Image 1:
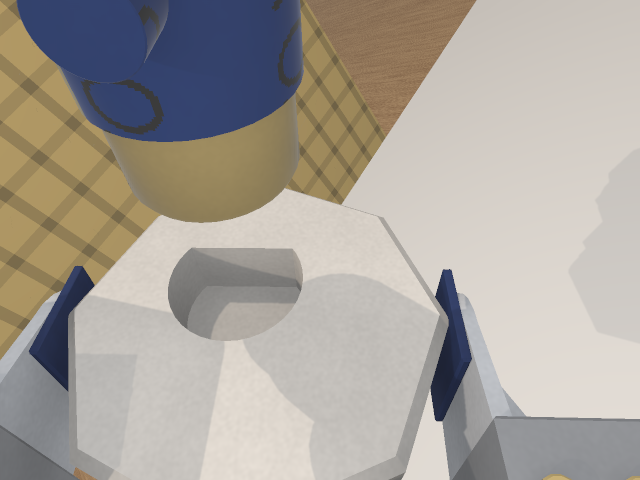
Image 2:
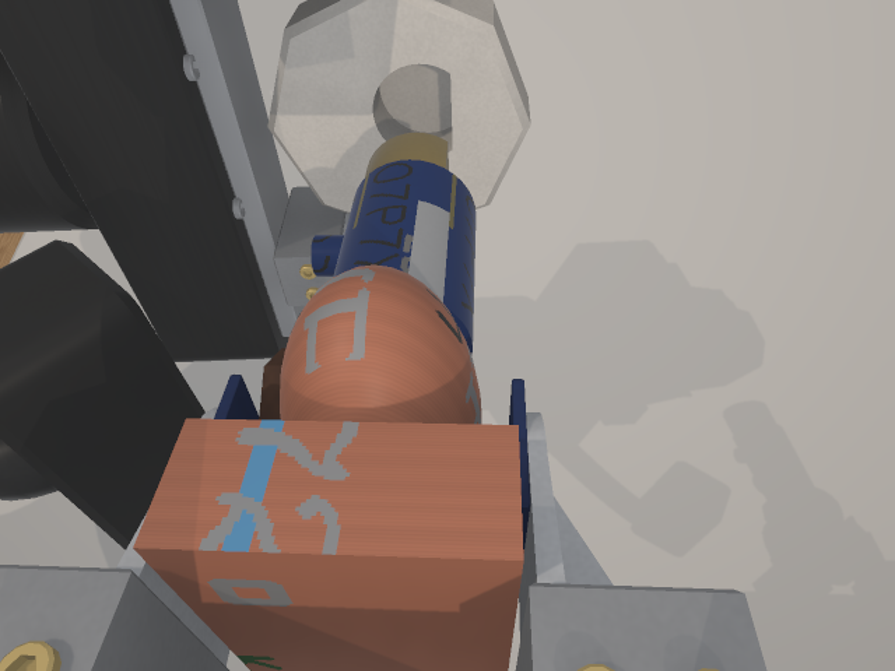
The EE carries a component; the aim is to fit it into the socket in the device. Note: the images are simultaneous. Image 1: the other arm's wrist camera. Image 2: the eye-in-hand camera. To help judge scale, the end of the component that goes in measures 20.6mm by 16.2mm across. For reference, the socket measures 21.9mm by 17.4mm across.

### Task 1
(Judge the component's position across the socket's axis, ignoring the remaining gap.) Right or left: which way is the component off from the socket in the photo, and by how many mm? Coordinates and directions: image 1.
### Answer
Right, 1.8 mm

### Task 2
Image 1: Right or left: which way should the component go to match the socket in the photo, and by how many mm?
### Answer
Left, 1.8 mm
